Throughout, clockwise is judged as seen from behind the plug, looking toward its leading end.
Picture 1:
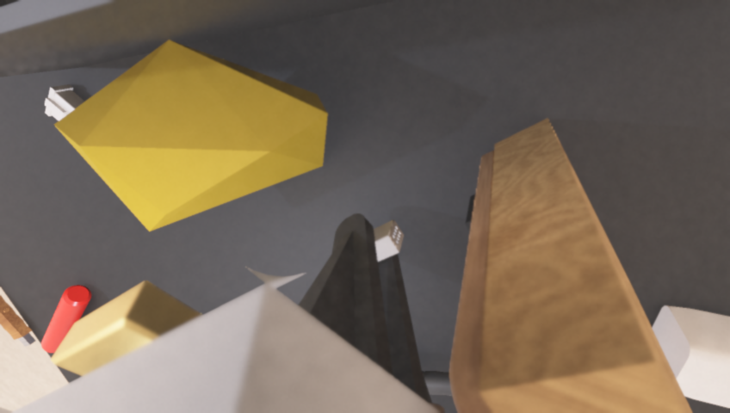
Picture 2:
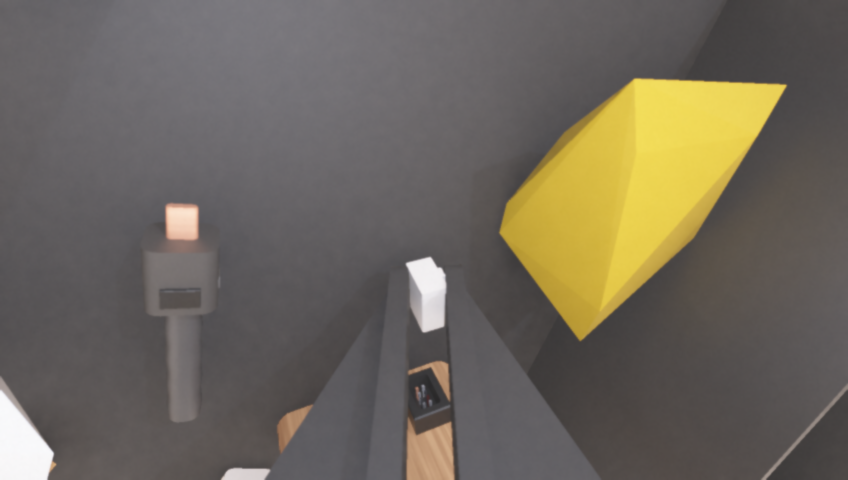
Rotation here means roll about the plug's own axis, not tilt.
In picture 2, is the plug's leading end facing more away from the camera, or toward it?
away

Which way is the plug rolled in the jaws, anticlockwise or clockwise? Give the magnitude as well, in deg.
anticlockwise, 20 degrees
